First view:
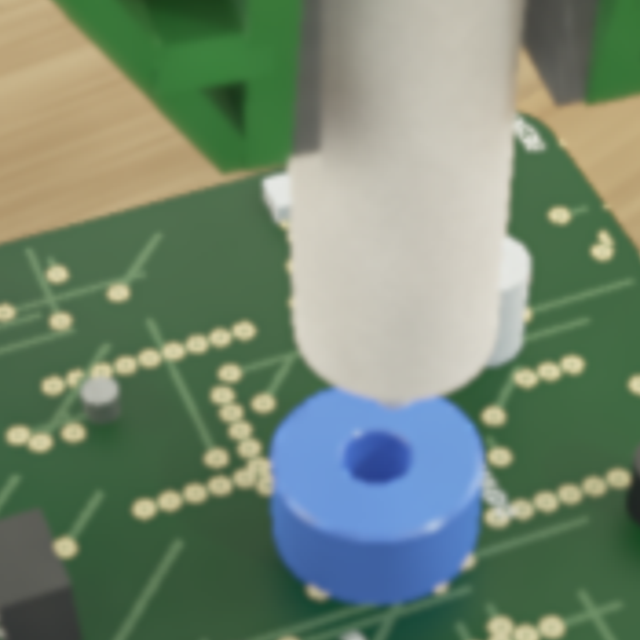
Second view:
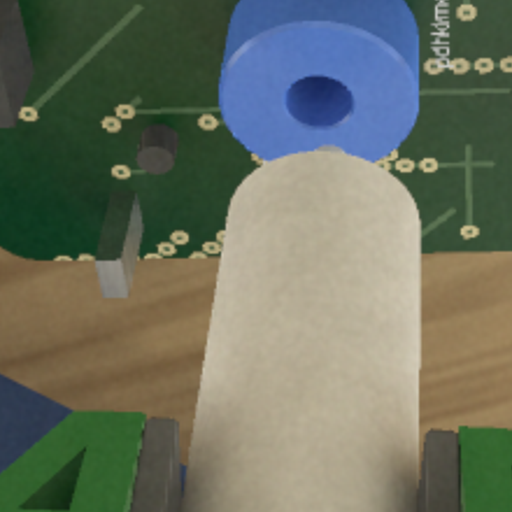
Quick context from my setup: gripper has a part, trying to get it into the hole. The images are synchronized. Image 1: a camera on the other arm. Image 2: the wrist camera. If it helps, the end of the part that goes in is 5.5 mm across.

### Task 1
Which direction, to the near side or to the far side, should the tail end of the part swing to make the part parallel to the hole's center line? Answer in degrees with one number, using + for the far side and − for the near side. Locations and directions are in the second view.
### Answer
0.0
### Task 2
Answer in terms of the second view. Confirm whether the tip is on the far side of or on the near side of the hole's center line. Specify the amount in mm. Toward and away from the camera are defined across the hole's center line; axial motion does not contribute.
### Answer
0.0 mm
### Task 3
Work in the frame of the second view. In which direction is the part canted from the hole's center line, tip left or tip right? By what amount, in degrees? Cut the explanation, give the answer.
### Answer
0.6° right
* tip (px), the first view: (393, 395)
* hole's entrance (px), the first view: (376, 456)
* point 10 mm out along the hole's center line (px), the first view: (379, 366)
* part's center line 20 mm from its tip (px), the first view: (398, 188)
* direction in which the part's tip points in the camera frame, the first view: [0.03, 0.54, 0.84]
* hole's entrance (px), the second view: (318, 103)
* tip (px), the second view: (329, 158)
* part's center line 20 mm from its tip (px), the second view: (312, 359)
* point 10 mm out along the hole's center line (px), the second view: (311, 187)
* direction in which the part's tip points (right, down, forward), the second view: [0.02, -0.56, 0.83]
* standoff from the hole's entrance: 6.6 mm
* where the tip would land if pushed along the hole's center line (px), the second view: (333, 104)
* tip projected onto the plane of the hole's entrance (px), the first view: (391, 453)
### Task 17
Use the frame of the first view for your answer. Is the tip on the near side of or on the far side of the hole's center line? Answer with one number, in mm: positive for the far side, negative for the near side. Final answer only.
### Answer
0.3
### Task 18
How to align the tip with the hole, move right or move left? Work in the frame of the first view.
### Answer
left
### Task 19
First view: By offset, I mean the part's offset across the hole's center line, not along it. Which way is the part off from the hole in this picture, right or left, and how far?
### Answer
Right, 1.2 mm
